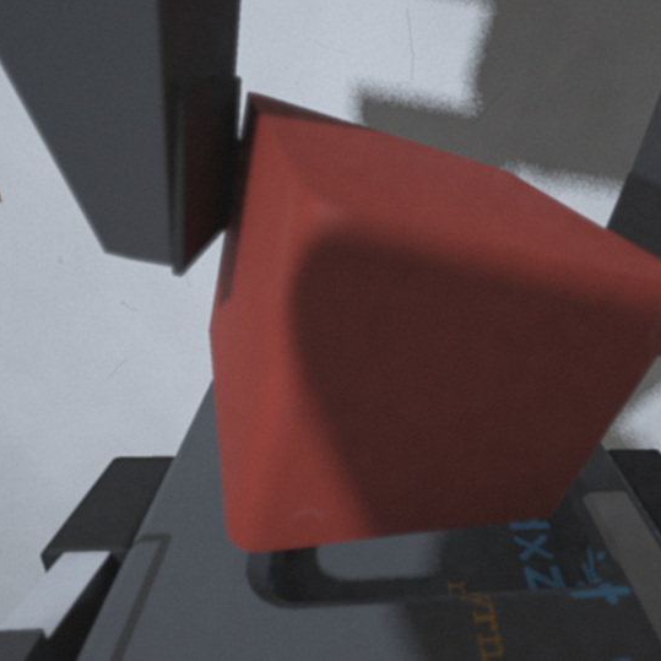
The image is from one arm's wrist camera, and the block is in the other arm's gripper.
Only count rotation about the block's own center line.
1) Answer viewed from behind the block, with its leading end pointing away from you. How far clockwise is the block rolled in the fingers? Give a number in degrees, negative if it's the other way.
-19
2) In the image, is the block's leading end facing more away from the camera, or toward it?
away
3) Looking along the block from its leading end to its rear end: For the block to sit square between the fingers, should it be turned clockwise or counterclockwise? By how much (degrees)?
counterclockwise, 19°
